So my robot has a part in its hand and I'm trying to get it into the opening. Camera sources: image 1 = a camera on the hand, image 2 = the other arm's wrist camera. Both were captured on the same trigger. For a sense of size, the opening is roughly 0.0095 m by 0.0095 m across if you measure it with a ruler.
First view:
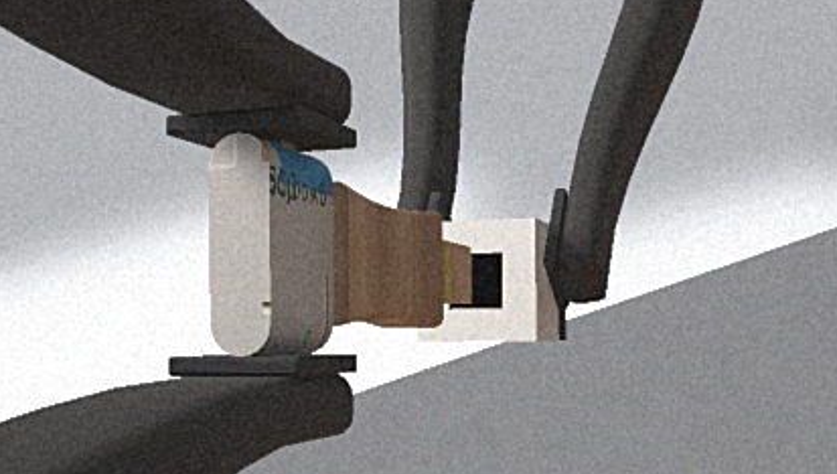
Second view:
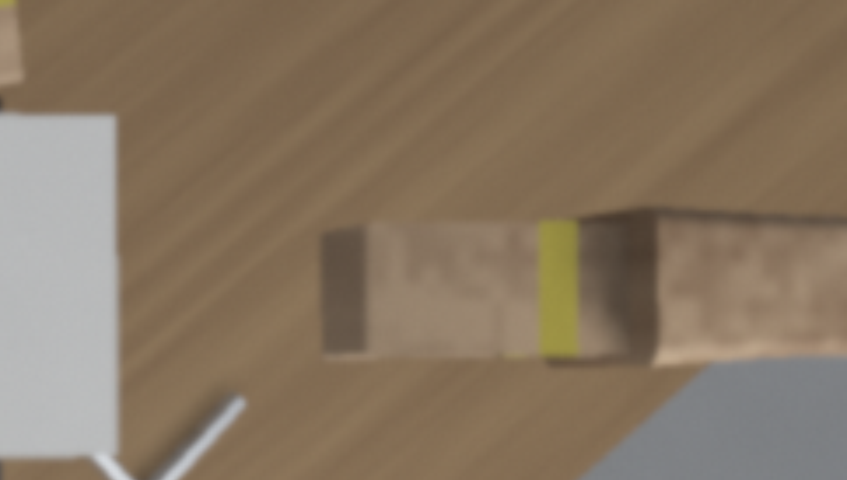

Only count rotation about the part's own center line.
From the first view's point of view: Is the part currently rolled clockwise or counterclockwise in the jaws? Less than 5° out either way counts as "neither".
neither
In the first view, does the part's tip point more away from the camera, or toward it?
away
